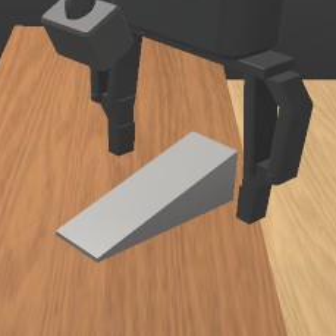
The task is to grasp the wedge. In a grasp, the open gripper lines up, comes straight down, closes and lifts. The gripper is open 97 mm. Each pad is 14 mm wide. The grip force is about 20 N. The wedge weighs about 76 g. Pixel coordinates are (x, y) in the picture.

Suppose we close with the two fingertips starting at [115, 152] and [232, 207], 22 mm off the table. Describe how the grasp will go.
It's held firmly, and lifts cleanly.
